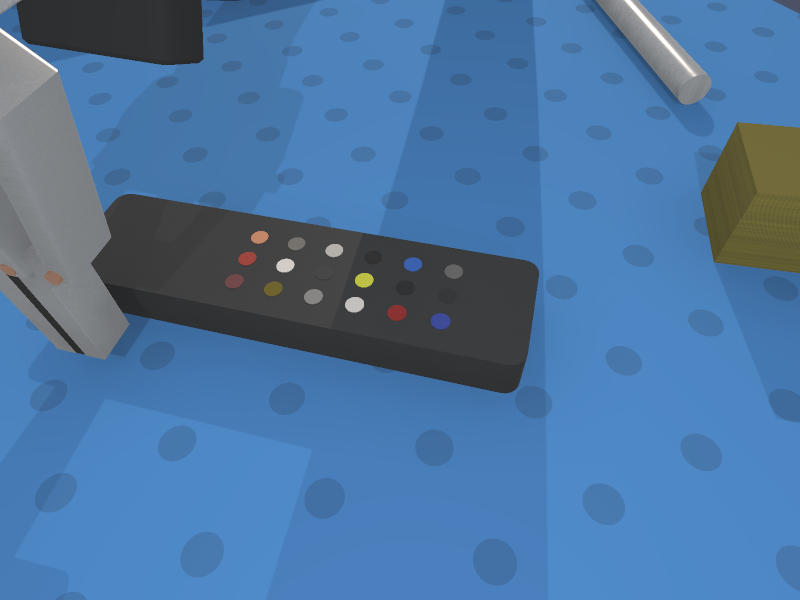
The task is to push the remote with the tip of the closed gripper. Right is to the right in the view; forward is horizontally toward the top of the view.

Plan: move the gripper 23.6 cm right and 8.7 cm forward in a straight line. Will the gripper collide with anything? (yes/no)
yes
